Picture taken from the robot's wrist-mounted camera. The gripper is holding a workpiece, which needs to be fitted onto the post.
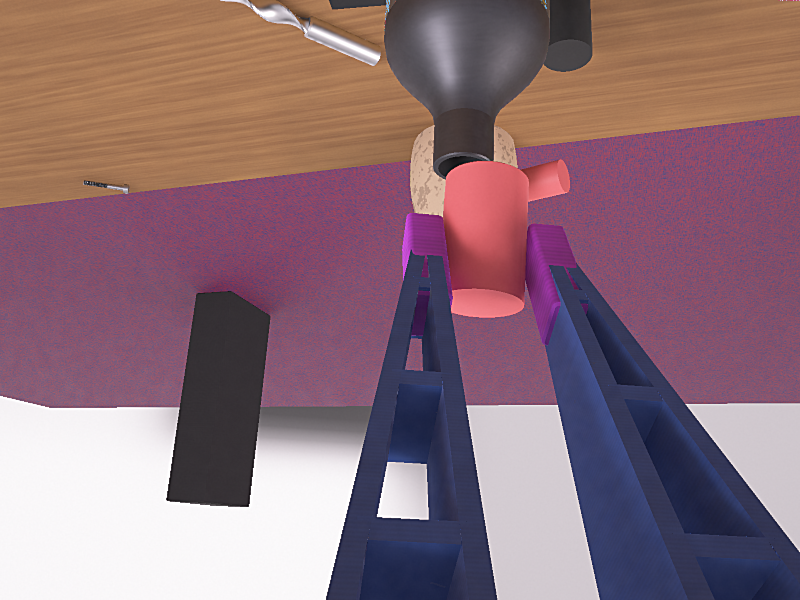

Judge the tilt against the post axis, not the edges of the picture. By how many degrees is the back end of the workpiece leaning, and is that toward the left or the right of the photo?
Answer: 2°, toward the left.
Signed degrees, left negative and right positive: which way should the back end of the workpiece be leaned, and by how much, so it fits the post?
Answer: +2°
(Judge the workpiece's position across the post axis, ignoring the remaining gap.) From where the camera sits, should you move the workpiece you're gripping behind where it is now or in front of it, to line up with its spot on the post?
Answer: Behind
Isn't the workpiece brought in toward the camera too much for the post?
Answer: Yes
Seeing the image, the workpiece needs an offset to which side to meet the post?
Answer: The left
